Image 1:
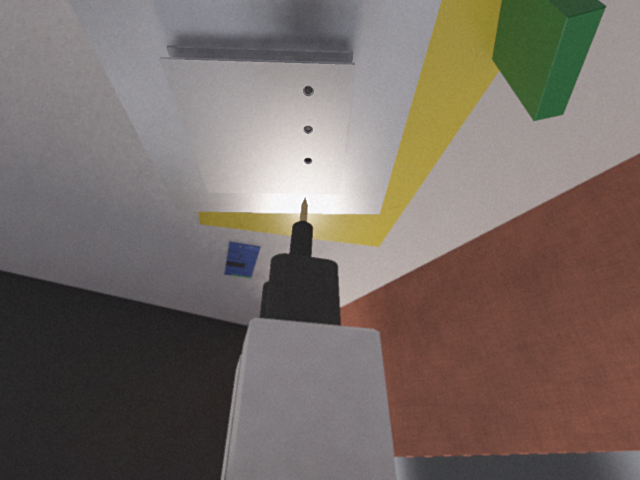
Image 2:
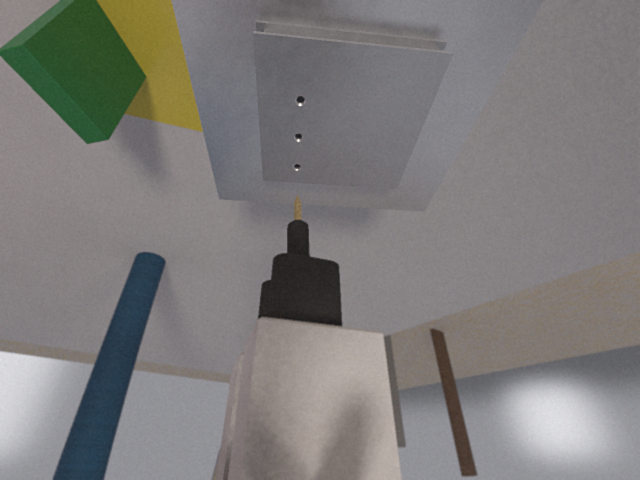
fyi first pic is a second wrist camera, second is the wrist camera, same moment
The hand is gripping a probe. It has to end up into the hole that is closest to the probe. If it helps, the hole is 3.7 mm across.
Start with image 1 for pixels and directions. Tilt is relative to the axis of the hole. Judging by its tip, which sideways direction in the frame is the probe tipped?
Right
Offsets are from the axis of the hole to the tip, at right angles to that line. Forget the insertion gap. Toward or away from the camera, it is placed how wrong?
Too far away from the camera
